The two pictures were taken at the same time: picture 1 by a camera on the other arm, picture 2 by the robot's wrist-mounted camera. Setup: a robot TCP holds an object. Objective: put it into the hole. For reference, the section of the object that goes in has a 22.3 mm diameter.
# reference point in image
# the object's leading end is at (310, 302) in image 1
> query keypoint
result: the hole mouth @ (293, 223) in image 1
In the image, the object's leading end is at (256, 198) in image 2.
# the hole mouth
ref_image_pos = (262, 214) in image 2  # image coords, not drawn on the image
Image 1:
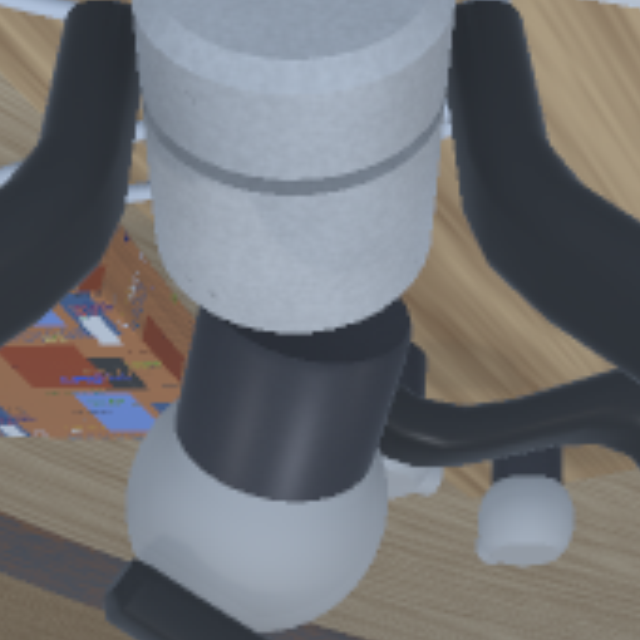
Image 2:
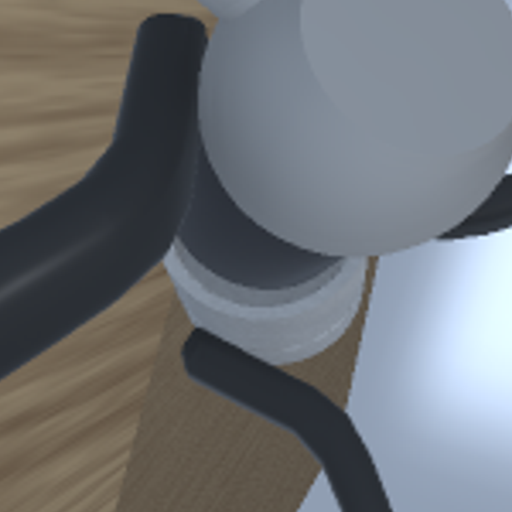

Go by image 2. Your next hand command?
Tilt the object's back end 22° to the left, pivoting on its tip. Shift the object 1.9 mm away from the viewer. Then guide it straight in.

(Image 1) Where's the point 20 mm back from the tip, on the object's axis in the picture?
(272, 443)

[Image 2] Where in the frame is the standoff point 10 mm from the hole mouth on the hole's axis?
(258, 187)

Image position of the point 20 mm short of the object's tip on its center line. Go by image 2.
(322, 134)

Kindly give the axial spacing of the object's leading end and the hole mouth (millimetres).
11.8 mm

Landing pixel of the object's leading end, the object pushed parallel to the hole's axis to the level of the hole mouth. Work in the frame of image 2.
(261, 228)

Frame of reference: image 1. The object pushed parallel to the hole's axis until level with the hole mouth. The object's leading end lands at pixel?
(311, 230)

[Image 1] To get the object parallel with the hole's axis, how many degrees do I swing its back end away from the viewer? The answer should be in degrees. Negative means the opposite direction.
19

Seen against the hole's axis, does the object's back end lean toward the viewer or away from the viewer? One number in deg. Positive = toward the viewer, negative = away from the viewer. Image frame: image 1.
19
